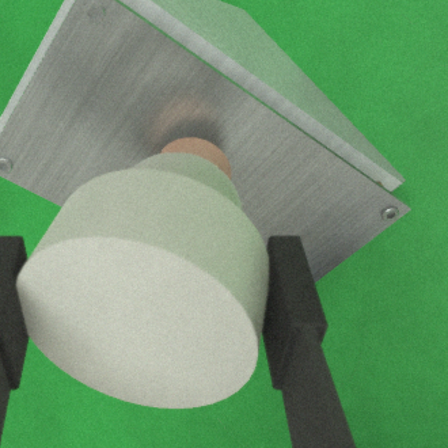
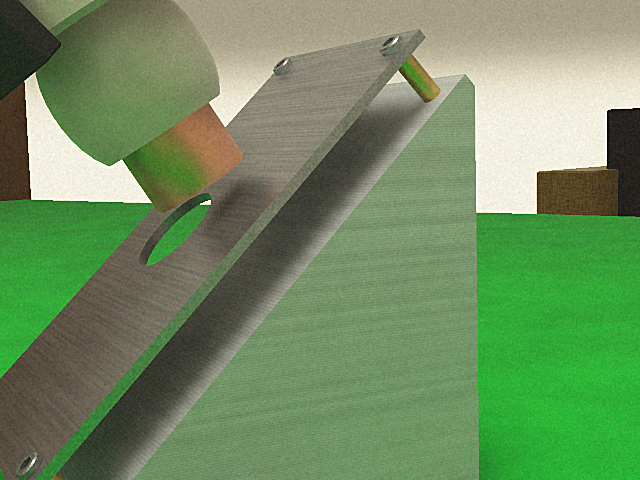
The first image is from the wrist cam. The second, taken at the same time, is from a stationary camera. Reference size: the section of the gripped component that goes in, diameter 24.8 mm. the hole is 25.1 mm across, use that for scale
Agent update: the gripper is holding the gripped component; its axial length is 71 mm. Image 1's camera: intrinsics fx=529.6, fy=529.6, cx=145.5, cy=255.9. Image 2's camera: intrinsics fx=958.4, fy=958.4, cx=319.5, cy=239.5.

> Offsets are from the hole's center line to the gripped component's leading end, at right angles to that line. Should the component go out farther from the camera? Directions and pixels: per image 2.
Yes
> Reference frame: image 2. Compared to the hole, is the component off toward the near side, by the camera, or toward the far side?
Toward the near side, 10.8 mm.
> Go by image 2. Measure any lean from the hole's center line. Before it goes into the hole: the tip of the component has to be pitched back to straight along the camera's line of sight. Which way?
Away from the lens
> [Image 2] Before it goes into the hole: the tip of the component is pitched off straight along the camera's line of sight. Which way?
Toward the lens
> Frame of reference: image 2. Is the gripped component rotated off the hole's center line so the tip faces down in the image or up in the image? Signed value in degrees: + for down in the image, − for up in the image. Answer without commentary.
11
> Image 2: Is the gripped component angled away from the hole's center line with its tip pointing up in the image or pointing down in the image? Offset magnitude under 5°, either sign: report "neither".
down
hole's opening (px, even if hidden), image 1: (192, 198)
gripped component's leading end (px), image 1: (194, 169)
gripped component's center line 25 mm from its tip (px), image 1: (176, 215)
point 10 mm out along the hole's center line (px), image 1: (194, 216)
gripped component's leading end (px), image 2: (202, 185)
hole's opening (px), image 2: (174, 229)
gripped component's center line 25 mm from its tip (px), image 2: (143, 98)
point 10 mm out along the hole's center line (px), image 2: (147, 202)
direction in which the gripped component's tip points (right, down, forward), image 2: [0.54, 0.82, 0.20]
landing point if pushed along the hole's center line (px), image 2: (219, 202)
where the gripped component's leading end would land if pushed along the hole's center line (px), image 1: (192, 159)
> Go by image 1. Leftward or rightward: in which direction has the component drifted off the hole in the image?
Rightward
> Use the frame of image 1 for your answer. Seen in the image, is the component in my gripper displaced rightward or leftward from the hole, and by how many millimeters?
Rightward, 1.7 mm
